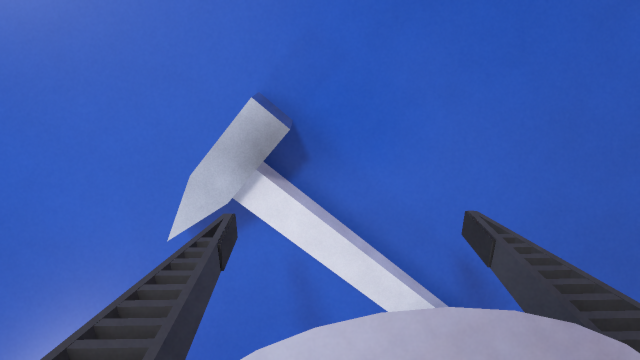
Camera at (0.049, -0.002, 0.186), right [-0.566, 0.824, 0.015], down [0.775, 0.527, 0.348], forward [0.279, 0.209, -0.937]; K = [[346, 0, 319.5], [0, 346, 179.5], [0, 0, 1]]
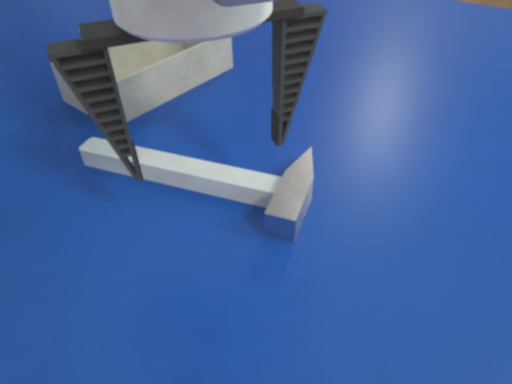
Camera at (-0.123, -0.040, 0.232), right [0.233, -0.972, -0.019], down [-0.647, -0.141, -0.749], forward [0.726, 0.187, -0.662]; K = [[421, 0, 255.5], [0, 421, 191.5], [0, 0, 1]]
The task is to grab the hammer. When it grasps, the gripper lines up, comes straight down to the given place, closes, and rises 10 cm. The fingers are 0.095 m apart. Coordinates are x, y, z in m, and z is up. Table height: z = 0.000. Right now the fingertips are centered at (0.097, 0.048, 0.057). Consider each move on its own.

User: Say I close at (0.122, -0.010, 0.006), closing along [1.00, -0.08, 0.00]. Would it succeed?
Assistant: No.

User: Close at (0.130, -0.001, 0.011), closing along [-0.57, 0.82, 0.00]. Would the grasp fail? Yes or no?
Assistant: No

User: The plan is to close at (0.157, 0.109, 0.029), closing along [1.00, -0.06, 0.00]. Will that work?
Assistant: No.

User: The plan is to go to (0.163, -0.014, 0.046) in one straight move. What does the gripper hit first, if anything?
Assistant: Nothing

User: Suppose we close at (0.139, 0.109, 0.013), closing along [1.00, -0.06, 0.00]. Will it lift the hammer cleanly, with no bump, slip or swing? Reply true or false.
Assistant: false

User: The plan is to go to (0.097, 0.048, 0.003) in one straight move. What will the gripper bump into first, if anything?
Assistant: The hammer

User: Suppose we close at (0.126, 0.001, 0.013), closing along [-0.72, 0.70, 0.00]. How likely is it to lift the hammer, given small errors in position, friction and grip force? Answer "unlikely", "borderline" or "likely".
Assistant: borderline

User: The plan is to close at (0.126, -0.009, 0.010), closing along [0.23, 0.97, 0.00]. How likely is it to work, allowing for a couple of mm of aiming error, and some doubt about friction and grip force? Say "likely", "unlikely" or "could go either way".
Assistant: unlikely
